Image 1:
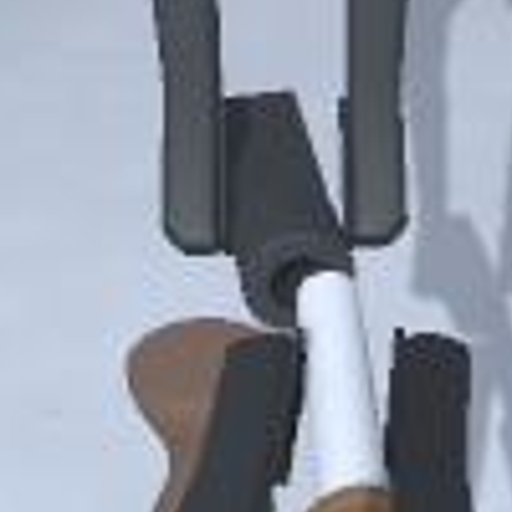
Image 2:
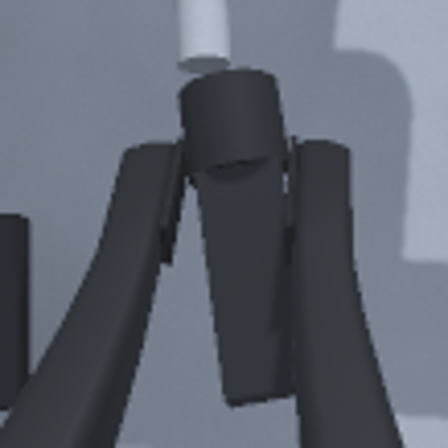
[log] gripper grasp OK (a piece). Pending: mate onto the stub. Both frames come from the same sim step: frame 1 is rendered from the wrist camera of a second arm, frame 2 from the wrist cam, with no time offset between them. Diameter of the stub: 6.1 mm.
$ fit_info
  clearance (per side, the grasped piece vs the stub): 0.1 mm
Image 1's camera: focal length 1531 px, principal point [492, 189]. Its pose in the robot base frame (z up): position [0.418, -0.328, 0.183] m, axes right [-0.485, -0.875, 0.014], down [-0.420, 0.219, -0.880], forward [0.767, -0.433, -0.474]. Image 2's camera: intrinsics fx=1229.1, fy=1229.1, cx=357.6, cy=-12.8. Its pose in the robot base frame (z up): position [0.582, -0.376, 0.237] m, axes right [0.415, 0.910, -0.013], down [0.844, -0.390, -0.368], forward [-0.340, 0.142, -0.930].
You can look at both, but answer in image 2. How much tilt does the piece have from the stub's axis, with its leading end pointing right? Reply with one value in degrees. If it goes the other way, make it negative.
-5.2
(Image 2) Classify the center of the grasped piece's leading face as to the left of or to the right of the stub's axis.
right
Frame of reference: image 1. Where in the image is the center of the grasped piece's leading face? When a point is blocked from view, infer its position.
[300, 284]
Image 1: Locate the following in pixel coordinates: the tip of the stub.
[328, 298]
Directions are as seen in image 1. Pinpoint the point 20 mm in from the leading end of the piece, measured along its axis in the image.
[272, 185]
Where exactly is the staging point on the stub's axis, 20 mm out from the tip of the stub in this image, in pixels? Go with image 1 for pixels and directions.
[314, 195]
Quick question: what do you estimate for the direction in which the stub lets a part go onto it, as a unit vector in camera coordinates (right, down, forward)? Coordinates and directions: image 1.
[0.16, 0.49, -0.85]
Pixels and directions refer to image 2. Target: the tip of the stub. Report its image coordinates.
[204, 65]
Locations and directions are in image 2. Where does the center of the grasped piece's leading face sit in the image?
[227, 86]
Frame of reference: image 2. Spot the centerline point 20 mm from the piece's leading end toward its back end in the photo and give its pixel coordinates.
[252, 261]
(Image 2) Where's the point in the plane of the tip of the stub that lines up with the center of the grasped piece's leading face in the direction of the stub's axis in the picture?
[226, 63]
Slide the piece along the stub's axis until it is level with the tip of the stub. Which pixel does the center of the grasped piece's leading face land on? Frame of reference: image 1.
[301, 300]
